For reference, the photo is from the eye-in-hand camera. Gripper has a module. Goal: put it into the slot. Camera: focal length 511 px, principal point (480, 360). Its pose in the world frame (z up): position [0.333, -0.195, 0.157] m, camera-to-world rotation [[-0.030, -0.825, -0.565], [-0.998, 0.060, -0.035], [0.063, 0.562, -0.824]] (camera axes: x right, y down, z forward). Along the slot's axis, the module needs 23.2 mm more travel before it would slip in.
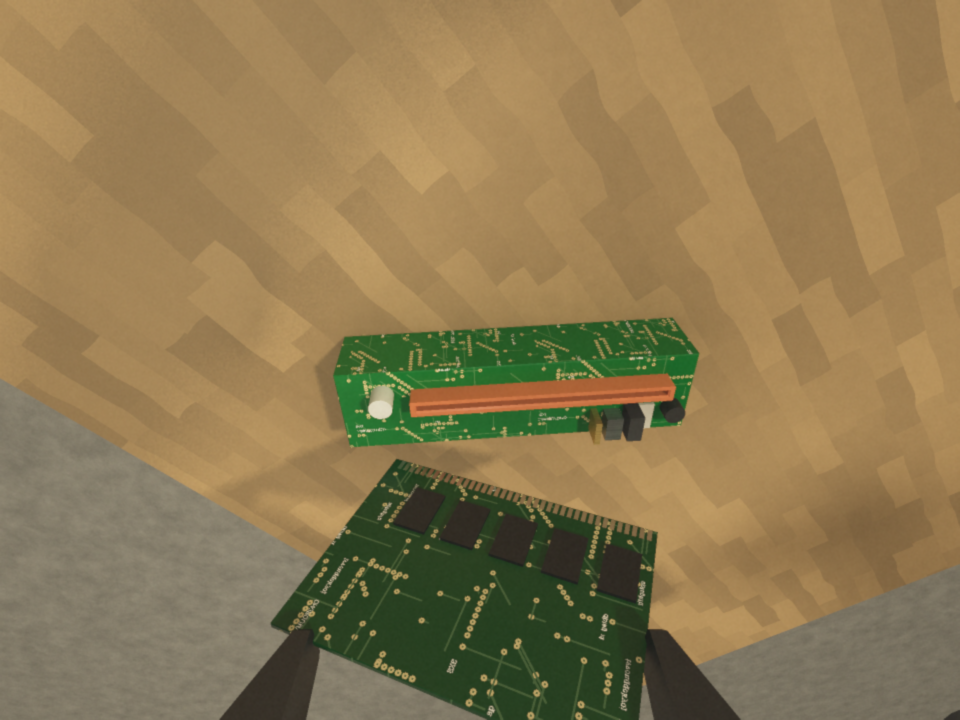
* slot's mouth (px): (543, 401)
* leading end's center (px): (516, 493)
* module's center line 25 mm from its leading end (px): (488, 560)
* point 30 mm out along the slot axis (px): (561, 471)
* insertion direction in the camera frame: [-0.06, -0.56, 0.82]
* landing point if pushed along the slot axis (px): (508, 440)
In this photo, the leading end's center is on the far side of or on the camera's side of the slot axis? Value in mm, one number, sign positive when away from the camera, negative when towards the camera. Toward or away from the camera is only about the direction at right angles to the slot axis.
14
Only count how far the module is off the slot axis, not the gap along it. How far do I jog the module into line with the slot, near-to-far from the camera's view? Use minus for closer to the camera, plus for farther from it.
-14 mm
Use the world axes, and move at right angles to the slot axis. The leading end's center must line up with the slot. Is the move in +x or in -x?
+x
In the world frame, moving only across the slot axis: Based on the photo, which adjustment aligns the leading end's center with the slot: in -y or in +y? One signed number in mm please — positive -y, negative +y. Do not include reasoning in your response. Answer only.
11
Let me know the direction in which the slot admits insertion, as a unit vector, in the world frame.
[0.00, 0.00, -1.00]
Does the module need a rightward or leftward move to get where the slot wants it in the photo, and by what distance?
Rightward, 14 mm
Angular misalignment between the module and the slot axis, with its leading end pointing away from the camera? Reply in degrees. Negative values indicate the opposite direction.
9
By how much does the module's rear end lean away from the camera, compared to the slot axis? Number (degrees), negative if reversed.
-9
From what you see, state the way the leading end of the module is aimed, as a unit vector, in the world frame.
[-0.07, -0.41, -0.91]
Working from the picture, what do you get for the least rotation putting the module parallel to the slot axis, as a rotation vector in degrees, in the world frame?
[24, -4, 0]
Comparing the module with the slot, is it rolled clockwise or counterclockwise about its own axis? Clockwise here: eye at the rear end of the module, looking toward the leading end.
clockwise
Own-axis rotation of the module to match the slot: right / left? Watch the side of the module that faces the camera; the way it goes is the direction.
left
